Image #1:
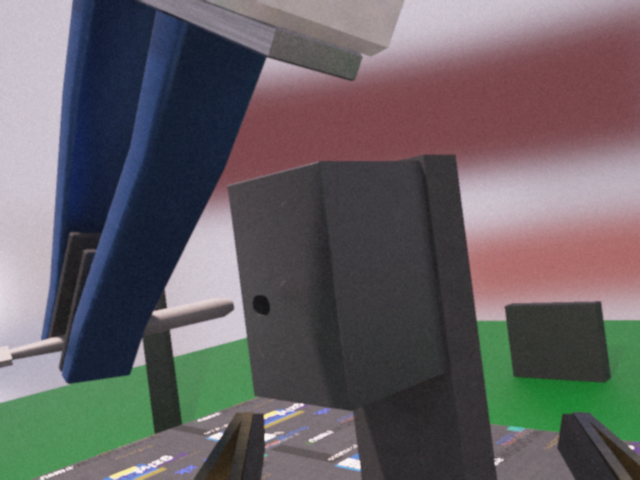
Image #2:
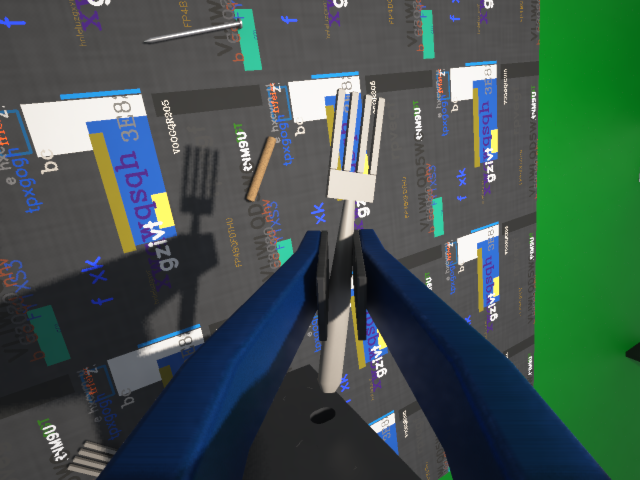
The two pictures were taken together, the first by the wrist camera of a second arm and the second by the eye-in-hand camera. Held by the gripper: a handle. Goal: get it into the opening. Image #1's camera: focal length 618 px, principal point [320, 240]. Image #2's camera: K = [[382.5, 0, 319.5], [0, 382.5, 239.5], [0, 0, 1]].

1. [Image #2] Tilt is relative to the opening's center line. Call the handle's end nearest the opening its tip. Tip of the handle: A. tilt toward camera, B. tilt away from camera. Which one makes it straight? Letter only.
B
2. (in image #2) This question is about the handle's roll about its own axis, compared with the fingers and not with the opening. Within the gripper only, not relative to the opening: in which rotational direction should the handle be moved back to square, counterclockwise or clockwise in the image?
Clockwise
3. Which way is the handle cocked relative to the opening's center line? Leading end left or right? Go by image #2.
Left
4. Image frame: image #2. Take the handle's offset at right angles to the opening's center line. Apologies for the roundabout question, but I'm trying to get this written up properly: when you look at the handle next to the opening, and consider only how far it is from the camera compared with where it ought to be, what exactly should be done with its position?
Move it farther from the camera
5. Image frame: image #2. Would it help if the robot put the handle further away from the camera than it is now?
Yes
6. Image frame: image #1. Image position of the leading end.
[231, 304]
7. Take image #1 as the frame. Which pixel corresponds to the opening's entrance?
[261, 305]
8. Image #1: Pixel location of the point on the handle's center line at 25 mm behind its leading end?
[164, 320]
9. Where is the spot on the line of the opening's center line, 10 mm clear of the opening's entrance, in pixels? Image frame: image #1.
[239, 310]
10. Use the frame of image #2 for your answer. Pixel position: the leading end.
[328, 390]
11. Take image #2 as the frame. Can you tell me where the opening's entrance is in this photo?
[322, 415]
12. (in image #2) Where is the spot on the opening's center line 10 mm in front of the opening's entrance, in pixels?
[320, 393]
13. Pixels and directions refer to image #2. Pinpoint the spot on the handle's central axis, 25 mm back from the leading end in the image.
[335, 327]
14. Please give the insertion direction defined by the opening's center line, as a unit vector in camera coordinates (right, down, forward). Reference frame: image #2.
[0.09, 0.96, 0.25]
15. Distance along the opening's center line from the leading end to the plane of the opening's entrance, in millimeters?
12 mm
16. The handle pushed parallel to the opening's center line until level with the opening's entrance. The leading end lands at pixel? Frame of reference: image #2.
[331, 416]
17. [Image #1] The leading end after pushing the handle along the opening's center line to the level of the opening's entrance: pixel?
[256, 299]
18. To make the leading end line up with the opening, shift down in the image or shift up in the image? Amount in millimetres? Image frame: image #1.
2 mm down
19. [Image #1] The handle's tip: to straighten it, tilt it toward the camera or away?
Away, by 15°.
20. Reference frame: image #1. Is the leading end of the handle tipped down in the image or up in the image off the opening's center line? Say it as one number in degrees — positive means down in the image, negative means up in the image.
-1
